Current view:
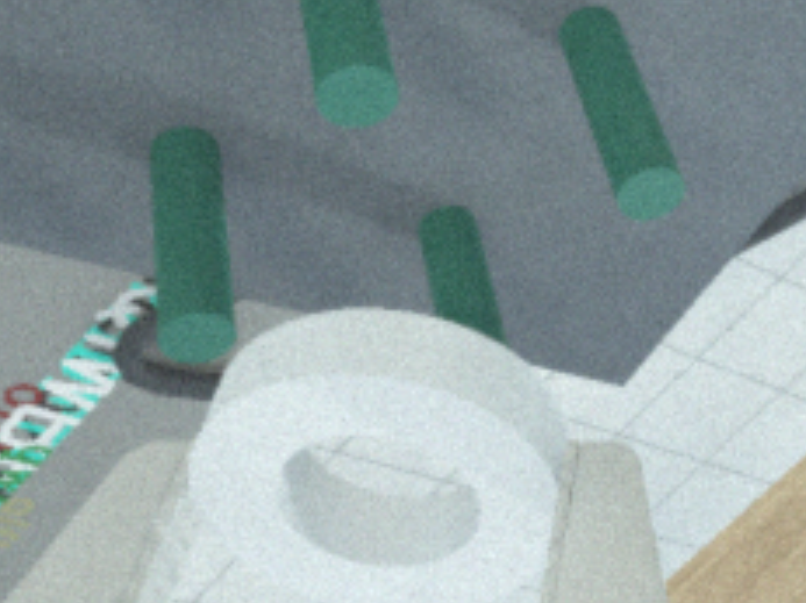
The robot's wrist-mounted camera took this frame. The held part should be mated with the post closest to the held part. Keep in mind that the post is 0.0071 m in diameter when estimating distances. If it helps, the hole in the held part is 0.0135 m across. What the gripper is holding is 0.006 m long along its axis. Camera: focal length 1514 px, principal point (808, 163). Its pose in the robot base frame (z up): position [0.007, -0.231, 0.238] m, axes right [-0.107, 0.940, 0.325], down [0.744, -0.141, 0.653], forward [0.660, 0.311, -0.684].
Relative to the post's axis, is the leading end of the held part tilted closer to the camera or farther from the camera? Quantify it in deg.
4.6° farther

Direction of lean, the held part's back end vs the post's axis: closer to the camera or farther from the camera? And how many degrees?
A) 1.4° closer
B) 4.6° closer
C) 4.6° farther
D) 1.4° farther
B

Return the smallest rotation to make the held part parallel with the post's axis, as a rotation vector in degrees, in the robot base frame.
[-19, 4, 0]

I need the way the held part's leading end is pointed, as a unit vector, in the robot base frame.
[0.06, 0.33, -0.94]

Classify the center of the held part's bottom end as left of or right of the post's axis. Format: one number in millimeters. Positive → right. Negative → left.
-1.7

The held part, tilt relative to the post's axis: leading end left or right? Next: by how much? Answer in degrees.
19.2° right

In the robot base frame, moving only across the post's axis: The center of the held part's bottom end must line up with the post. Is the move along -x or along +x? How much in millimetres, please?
0.9 mm +x

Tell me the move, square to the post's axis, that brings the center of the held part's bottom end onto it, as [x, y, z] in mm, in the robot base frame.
[0.9, 1.7, 0.0]

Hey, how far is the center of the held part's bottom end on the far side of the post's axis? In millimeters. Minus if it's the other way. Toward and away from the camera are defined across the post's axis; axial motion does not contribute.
-1.0

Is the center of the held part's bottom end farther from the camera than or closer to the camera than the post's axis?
Closer

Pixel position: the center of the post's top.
(357, 96)

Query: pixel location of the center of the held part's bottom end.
(398, 433)

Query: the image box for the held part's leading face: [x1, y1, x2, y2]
[218, 306, 574, 543]

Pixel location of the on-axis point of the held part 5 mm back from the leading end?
(382, 490)

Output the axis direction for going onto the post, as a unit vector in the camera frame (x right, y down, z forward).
[-0.32, -0.65, 0.68]

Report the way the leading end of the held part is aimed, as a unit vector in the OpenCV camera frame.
[0.00, -0.62, 0.79]

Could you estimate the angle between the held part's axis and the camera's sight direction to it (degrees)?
49.9

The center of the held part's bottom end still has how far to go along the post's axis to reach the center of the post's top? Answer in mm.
38.3 mm

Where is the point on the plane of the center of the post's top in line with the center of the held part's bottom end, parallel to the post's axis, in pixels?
(336, 91)
